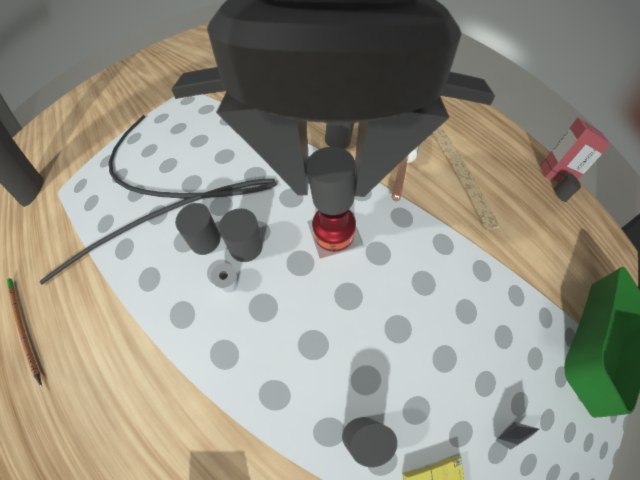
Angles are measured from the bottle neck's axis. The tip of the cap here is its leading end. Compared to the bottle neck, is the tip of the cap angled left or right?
Right.
